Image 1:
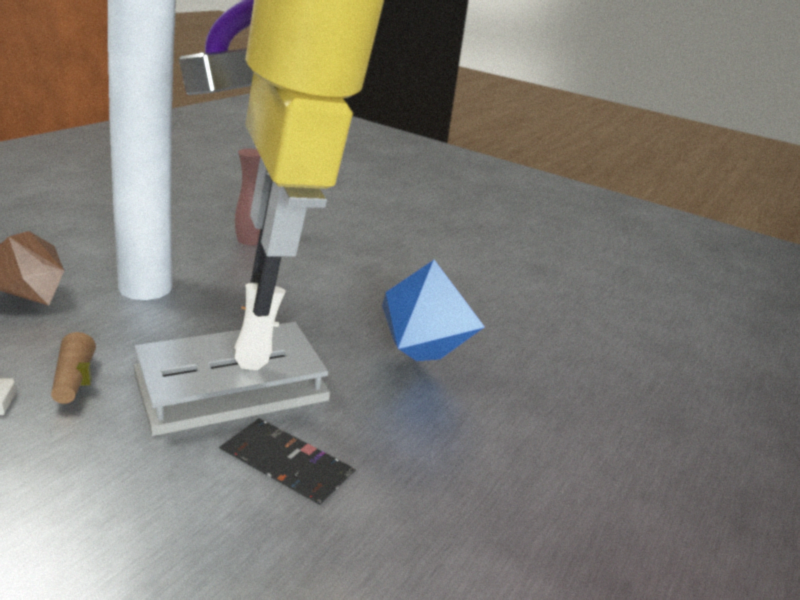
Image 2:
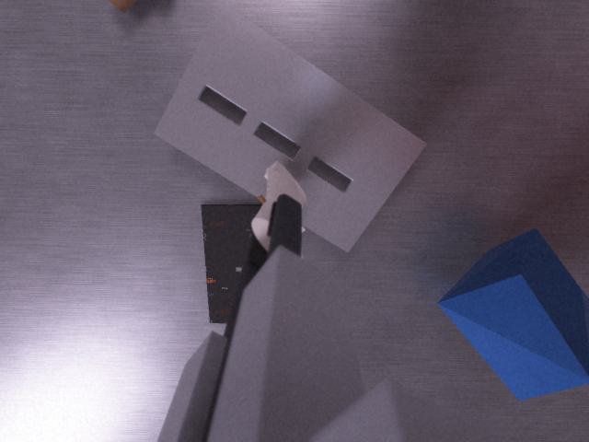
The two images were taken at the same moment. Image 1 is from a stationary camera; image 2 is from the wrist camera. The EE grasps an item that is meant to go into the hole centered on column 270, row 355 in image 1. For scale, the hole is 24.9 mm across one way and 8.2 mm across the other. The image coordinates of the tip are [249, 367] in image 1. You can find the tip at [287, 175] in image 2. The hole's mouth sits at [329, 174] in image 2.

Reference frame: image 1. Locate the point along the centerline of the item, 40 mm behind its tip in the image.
[257, 327]

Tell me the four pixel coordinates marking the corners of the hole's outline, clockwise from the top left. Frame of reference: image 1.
[253, 355], [284, 350], [287, 355], [256, 361]

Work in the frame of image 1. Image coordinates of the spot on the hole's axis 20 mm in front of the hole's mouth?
[271, 333]

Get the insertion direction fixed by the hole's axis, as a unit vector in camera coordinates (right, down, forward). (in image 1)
[-0.11, 0.87, 0.48]

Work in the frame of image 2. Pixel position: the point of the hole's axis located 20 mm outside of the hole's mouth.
[333, 180]

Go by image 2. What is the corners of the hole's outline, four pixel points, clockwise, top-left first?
[315, 156], [352, 180], [344, 192], [307, 169]

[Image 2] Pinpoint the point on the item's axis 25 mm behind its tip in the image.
[285, 192]

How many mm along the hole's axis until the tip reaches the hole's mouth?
1 mm

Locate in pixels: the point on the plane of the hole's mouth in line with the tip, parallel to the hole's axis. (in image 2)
[287, 174]

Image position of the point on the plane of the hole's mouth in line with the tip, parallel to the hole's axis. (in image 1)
[249, 368]

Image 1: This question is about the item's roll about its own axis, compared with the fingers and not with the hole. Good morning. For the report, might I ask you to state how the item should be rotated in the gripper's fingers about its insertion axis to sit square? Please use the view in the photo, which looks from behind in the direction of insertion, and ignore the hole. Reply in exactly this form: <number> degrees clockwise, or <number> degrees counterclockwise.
16 degrees counterclockwise

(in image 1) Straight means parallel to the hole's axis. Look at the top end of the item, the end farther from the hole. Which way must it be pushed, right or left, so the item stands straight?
Left

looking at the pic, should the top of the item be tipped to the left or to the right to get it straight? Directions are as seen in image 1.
left

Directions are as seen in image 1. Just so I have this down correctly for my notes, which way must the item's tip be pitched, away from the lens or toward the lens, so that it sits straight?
Toward

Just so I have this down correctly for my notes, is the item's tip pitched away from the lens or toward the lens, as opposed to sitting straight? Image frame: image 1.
Away

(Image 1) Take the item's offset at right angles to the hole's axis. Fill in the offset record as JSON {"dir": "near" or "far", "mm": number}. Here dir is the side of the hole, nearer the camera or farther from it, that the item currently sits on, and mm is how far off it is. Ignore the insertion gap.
{"dir": "near", "mm": 18}

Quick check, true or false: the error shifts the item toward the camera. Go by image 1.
True

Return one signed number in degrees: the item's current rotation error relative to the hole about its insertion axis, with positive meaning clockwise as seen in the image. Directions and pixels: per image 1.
19

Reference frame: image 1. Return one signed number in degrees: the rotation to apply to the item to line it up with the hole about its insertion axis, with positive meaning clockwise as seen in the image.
-19

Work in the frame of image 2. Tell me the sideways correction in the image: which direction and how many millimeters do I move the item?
Right, 24 mm

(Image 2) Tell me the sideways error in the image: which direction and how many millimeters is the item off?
Left, 24 mm
